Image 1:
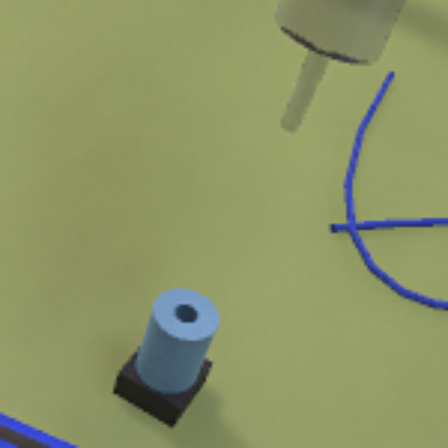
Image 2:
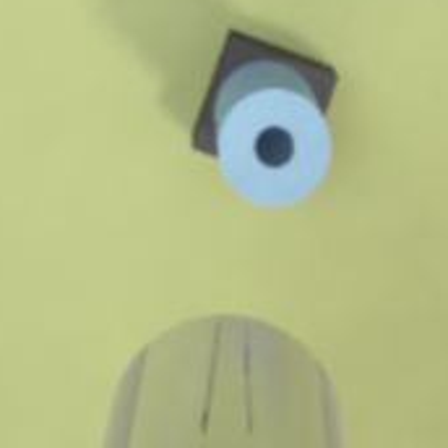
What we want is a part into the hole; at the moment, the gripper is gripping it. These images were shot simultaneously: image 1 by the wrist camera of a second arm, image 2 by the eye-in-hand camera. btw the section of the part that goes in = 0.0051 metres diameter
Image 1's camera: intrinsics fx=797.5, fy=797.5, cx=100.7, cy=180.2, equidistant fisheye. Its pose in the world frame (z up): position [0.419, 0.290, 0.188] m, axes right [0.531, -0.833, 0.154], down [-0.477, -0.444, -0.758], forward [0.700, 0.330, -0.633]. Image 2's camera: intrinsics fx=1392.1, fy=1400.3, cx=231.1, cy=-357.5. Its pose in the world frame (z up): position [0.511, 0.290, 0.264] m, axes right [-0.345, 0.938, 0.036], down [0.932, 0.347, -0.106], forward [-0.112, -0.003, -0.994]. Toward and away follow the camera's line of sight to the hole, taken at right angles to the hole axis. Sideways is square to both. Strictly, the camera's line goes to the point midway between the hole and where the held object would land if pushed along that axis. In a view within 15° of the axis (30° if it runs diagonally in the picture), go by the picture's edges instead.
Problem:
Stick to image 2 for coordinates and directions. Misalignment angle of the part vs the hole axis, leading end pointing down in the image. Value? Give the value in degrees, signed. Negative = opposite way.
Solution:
-2
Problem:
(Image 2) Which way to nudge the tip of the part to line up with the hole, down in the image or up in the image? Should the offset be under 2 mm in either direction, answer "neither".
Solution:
up
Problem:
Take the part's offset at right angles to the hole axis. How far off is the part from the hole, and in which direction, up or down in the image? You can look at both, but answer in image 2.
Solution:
6.4 mm down
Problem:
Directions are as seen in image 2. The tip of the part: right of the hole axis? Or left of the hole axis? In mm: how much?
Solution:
9.0 mm left
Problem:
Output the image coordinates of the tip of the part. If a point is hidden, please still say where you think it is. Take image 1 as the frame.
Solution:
[288, 126]
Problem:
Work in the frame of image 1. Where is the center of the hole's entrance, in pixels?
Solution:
[186, 313]
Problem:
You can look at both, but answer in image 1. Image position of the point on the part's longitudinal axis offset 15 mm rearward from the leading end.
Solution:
[312, 70]
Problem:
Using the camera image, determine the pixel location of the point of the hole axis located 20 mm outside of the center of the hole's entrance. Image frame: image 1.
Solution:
[204, 261]
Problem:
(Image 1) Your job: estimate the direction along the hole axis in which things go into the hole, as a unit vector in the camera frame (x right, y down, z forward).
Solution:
[-0.15, 0.76, 0.63]
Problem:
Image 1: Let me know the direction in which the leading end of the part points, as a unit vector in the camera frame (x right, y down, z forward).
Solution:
[-0.22, 0.76, 0.61]
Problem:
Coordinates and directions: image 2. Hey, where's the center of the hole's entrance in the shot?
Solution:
[274, 147]
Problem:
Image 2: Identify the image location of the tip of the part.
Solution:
[231, 334]
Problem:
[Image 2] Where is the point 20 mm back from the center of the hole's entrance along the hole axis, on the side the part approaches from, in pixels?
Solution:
[283, 181]
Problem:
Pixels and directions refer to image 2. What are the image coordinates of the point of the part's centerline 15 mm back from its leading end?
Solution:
[228, 394]
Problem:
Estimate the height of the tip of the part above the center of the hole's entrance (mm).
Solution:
59.7
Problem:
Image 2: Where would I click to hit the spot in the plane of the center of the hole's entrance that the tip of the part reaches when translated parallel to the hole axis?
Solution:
[218, 189]
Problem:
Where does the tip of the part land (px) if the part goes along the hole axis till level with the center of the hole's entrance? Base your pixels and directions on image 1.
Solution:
[221, 304]
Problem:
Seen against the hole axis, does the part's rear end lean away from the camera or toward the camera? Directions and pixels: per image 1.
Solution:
away
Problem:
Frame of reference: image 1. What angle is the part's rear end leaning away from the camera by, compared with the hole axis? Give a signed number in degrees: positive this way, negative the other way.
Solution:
+3
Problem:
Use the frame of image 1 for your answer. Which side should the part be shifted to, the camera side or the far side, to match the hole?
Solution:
The camera side, 7.6 mm.
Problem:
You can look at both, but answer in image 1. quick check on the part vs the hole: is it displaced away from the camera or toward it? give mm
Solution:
away from the camera, 7.6 mm
